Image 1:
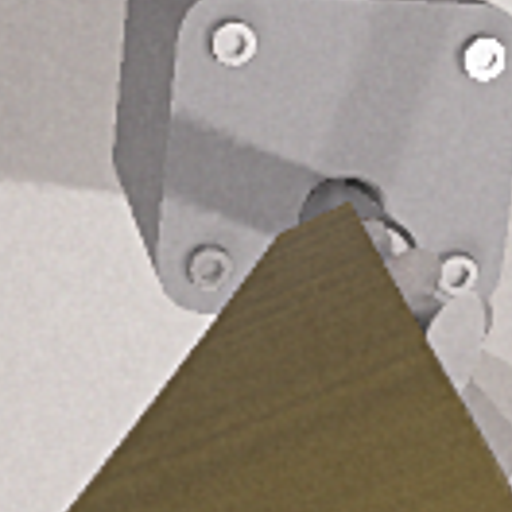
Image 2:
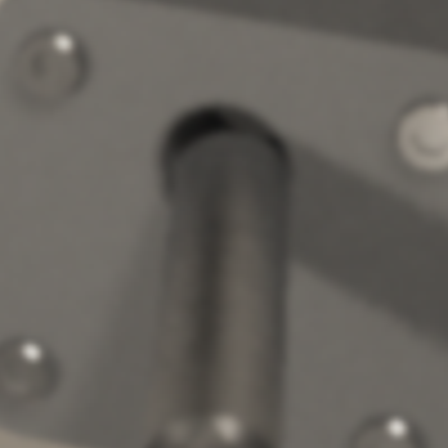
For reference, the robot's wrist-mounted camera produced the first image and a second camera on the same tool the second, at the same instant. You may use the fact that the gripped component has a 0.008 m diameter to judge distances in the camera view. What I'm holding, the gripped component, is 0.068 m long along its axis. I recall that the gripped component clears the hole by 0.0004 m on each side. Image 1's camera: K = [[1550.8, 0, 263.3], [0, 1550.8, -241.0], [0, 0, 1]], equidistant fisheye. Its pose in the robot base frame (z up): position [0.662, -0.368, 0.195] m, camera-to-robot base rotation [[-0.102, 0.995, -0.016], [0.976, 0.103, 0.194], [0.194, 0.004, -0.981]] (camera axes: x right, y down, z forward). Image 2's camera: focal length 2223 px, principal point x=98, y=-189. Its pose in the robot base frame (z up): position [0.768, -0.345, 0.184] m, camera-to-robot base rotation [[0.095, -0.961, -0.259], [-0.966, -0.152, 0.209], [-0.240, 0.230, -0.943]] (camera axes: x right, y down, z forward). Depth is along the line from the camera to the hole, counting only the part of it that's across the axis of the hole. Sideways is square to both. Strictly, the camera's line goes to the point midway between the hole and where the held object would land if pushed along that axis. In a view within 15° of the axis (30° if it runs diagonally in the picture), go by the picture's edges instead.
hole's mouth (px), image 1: x=344, y=219
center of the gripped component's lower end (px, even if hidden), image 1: x=338, y=221
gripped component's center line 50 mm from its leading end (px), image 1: x=406, y=302
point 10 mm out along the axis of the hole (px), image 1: x=369, y=248
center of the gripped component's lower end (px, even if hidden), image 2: x=232, y=175
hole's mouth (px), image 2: x=222, y=169
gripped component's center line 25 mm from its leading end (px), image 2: x=215, y=415
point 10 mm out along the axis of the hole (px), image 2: x=193, y=228
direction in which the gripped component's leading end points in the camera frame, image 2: [0.09, -0.41, 0.91]
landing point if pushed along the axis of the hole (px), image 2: x=234, y=170
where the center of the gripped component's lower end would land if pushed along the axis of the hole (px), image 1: x=336, y=219
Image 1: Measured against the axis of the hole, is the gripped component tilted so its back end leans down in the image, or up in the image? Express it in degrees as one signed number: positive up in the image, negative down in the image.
10.5
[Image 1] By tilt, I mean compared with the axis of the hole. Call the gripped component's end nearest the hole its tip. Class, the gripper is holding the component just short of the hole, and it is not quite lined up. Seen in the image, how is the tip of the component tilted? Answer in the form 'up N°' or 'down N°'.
down 10.5°
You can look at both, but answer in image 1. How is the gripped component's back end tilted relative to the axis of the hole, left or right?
left
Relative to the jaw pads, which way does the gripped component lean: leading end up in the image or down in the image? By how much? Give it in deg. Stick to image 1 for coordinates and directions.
down, 13.2 degrees
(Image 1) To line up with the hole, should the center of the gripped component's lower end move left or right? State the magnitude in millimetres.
right, 0.9 mm
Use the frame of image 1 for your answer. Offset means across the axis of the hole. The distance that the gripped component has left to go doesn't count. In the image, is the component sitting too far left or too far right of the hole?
Left
